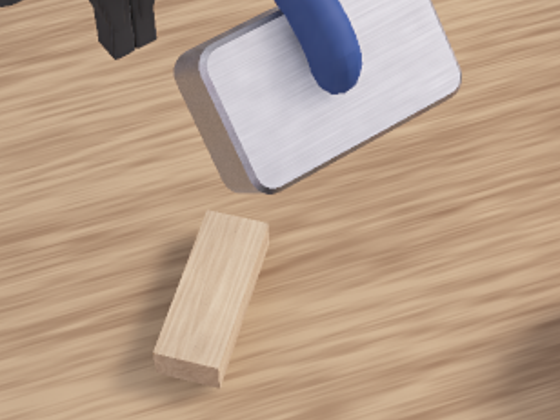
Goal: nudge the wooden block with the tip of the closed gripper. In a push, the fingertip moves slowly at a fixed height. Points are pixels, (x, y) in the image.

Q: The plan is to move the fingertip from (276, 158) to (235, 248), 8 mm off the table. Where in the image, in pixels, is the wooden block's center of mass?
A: (213, 296)

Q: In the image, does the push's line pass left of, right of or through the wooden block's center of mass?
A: Through it

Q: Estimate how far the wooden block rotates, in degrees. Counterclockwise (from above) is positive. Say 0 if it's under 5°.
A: 0
